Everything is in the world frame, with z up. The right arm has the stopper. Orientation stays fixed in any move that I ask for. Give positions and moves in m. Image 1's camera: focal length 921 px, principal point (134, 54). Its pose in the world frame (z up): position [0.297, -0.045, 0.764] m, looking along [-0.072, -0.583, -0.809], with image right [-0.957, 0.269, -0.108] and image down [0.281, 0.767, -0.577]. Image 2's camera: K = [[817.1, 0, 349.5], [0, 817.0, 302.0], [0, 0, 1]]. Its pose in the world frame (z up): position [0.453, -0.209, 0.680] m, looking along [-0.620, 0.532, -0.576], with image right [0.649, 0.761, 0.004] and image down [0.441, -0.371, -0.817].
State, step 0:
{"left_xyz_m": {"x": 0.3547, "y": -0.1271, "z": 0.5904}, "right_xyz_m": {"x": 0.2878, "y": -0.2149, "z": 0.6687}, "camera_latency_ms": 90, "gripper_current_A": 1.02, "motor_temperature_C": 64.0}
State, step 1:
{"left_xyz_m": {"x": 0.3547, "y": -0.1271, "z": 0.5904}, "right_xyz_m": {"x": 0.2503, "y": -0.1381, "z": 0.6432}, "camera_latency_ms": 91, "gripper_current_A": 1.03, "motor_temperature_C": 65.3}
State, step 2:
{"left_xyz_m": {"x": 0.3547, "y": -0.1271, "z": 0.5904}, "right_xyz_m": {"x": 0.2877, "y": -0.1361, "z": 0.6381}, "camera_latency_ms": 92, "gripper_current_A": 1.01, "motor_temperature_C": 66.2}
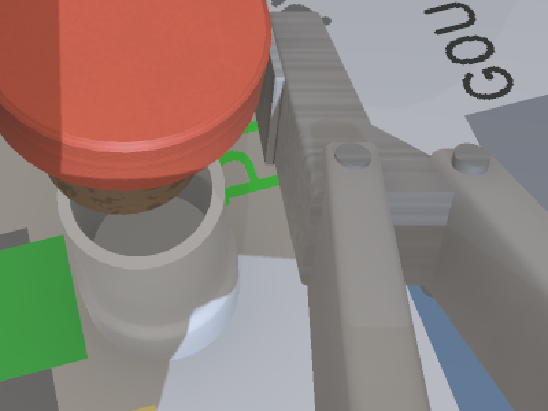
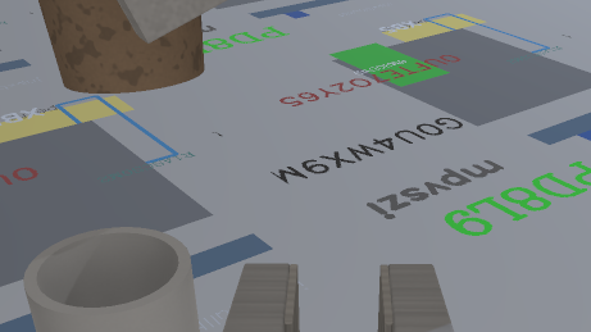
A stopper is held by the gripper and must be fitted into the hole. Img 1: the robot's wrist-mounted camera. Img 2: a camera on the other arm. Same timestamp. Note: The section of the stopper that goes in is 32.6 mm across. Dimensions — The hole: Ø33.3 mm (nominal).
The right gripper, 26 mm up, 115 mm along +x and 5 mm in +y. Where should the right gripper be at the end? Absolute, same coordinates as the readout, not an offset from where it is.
{"x": 0.4027, "y": -0.1311, "z": 0.6641}
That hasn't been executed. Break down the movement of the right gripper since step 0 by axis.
{"x": -0.0001, "y": 0.0788, "z": -0.0306}
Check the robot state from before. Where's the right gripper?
{"x": 0.2877, "y": -0.1361, "z": 0.6381}
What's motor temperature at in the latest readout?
66.2 C
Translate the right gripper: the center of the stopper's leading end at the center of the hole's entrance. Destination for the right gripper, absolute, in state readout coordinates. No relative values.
{"x": 0.2852, "y": -0.1492, "z": 0.5930}
